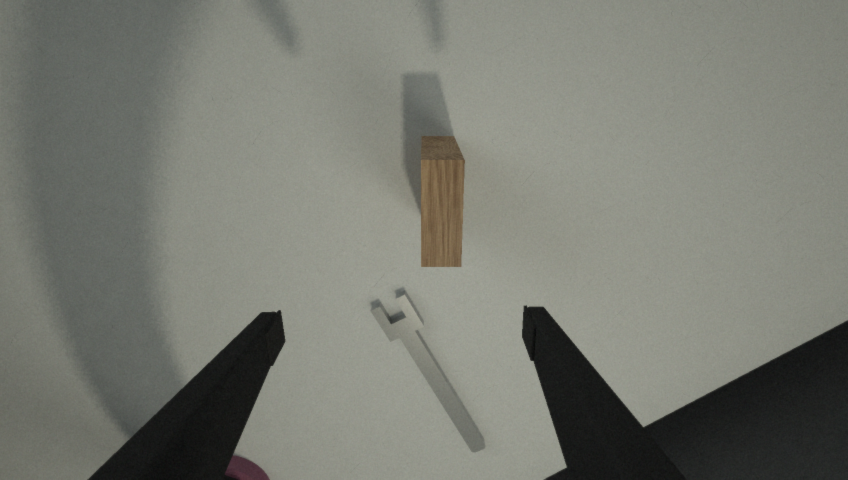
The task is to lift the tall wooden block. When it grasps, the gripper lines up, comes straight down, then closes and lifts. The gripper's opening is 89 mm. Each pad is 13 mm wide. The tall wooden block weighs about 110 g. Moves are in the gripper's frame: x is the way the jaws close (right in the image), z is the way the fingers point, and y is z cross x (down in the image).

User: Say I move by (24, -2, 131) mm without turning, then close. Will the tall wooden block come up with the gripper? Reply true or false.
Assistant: true

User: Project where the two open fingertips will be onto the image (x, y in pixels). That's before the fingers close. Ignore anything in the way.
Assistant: (379, 214) and (519, 211)

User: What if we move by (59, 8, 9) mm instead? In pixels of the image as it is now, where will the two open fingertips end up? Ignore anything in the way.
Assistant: (441, 327) and (667, 323)

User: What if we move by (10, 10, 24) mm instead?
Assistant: (324, 315) and (532, 311)

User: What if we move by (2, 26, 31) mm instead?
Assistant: (314, 339) and (510, 335)

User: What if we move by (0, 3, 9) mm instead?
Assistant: (291, 319) and (517, 315)

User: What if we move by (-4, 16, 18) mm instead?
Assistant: (291, 336) and (503, 332)

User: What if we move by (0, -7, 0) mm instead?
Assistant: (281, 308) and (523, 303)

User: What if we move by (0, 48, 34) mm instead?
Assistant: (316, 377) and (503, 373)

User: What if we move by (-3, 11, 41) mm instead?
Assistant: (305, 299) and (497, 295)
